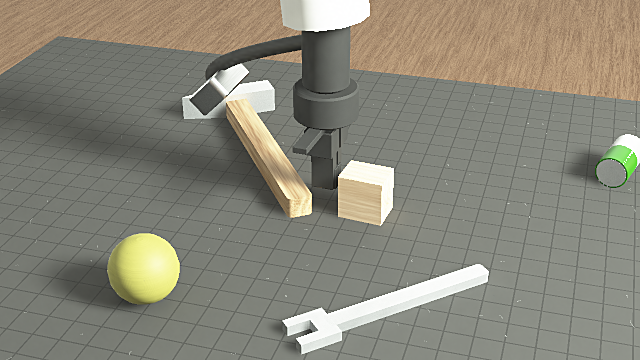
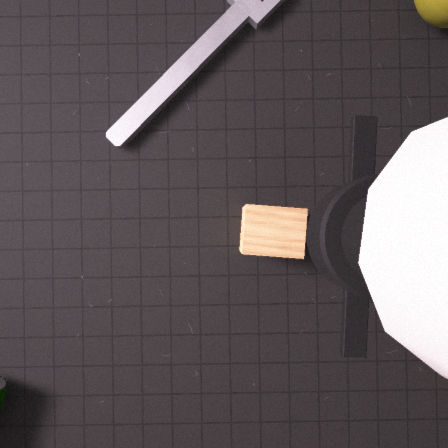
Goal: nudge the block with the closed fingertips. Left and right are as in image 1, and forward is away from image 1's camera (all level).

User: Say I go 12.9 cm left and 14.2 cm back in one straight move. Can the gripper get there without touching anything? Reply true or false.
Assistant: false
